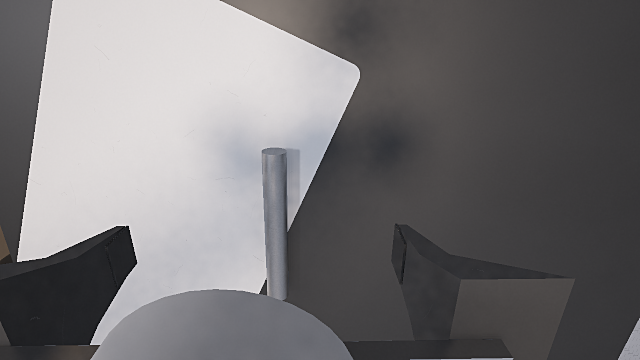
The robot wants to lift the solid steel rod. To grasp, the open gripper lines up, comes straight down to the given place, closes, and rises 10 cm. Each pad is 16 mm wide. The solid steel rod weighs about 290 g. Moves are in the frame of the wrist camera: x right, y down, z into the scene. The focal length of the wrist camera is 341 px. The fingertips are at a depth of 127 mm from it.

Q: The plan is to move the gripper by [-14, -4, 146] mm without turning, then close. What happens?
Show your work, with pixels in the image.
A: Open fingertips: [216, 204] and [336, 204]
Their height above the table: 8 mm
Way in: clear.
The fingers overlap it by 10 mm from their tips.
Width at the pads: 18 mm
Once gripped, the pads press on it head-on.
Weight: about 290 g
Center of mass: [276, 229], 22 mm horizontally from the middle of where it's gripped
The pads can hold that.
Answer: It's held firmly, and lifts cleanly.

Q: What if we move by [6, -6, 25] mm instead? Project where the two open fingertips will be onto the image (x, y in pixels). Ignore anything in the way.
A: [178, 220] and [395, 218]

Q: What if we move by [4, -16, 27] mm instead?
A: [176, 196] and [389, 195]

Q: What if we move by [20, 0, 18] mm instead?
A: [204, 236] and [430, 234]

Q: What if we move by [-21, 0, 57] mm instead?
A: [153, 224] and [332, 223]

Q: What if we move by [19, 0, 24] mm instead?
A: [206, 234] and [424, 232]

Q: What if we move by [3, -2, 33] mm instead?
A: [179, 225] and [385, 224]

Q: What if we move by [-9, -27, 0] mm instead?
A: [109, 170] and [369, 169]

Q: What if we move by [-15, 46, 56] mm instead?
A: [163, 311] and [342, 309]
